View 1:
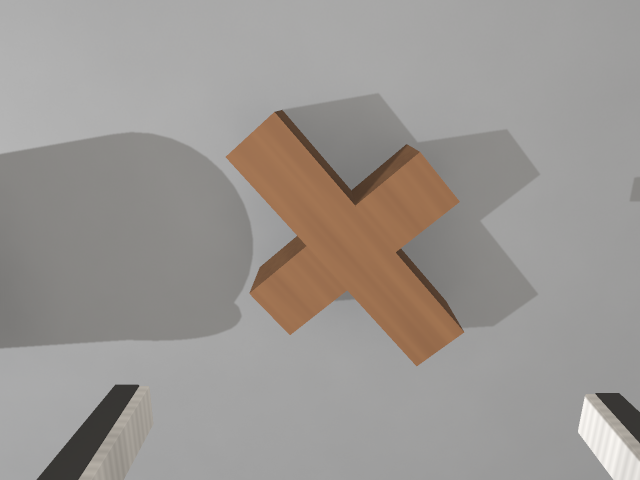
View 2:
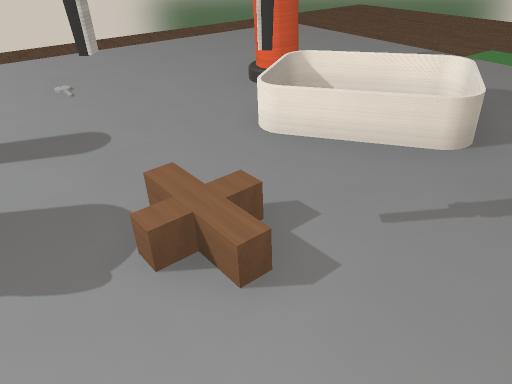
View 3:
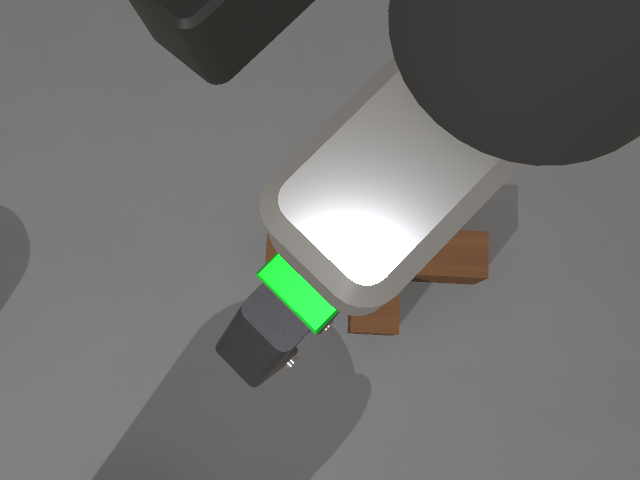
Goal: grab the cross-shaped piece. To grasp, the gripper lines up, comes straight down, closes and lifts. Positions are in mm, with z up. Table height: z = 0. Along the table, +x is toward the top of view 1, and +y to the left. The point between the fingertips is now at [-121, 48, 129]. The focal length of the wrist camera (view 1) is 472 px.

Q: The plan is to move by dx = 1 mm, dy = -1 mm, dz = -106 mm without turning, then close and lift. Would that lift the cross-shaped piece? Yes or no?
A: Yes

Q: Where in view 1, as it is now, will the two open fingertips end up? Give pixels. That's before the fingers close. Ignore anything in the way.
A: [243, 248] and [456, 251]

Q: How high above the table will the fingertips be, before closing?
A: 23 mm
